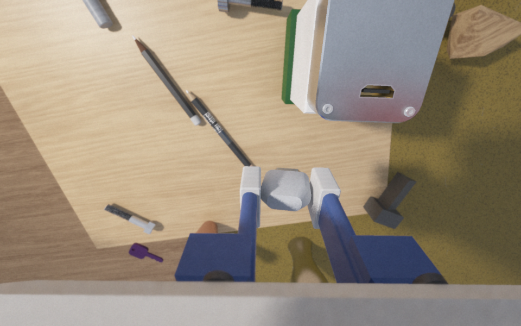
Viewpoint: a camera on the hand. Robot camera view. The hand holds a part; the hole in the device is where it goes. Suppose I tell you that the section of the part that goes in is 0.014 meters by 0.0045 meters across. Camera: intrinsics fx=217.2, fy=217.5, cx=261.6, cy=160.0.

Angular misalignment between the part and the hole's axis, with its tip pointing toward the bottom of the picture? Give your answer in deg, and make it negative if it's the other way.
3
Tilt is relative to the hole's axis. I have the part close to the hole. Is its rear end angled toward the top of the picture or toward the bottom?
Top
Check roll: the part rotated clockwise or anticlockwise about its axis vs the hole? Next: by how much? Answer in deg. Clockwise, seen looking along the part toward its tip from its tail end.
Anticlockwise, 1°
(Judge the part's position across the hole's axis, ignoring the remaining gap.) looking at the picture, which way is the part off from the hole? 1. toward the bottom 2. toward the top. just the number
1
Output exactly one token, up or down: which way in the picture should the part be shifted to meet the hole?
up
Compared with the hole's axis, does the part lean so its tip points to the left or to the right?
Right
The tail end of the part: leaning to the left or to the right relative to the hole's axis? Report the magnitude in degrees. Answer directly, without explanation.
Left, 9°
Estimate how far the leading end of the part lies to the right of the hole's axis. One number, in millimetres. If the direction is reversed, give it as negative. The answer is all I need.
-37.6
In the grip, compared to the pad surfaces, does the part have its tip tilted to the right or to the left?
Right
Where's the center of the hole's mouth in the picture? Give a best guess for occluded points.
[377, 91]
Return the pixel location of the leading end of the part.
[287, 172]
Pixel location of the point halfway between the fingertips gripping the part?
[284, 185]
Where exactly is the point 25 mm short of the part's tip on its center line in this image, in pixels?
[284, 197]
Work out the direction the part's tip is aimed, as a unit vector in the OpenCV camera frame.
[0.15, -0.33, 0.93]
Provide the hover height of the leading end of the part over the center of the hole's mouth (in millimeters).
2.9 mm
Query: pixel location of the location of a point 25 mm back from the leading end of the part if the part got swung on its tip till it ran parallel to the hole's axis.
[294, 201]
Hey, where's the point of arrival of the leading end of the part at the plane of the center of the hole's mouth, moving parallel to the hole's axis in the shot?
[286, 169]
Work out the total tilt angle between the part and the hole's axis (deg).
9°
